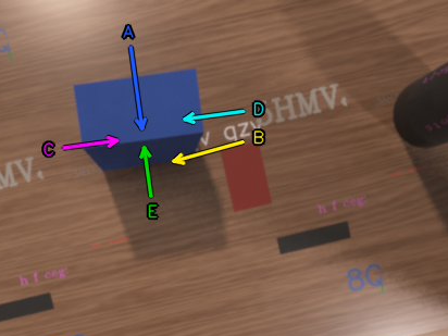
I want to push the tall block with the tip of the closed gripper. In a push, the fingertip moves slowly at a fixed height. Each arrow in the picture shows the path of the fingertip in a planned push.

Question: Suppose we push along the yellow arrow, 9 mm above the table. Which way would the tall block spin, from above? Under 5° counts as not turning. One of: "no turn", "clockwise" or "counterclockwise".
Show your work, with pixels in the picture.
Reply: The push goes from [243, 141] to [174, 161].
In the picture, it goes mostly left.
The center of mass is at [142, 127]. Projected to the push's height, it's at [143, 138].
The push's line passes below the center of mass.
Pushing left, below the center of mass, turns it clockwise.
Answer: clockwise
